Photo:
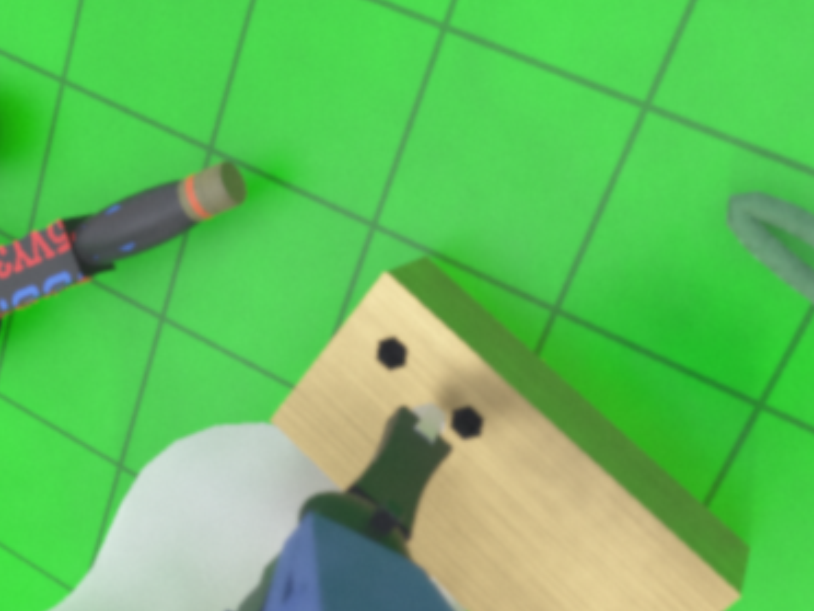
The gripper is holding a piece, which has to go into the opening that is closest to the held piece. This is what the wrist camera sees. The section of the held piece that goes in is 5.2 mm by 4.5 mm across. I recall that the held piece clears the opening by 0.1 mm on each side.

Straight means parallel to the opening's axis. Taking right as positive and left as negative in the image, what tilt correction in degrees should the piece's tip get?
7°
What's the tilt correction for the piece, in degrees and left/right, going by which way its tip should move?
7° right
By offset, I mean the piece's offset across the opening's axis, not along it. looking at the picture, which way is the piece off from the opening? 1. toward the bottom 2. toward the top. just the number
2
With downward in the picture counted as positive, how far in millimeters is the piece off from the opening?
-1.4 mm
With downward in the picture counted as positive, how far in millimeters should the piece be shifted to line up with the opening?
+1.4 mm
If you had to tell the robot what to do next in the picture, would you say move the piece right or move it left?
I'd say move it right.
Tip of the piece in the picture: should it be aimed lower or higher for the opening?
lower
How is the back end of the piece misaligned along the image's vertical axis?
Tilted down
